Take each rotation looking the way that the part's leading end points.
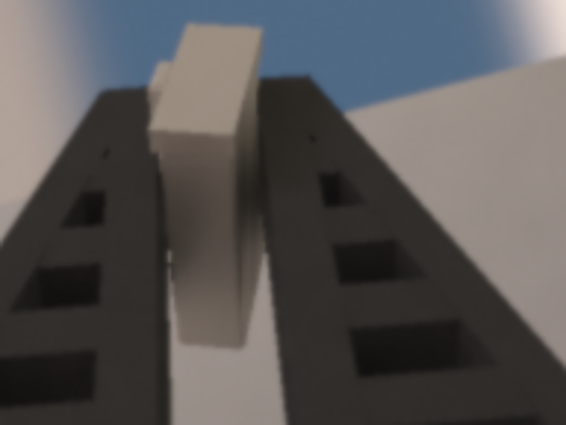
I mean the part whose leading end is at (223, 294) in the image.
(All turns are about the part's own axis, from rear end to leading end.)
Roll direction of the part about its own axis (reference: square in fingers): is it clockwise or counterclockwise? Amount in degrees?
13.1 degrees clockwise
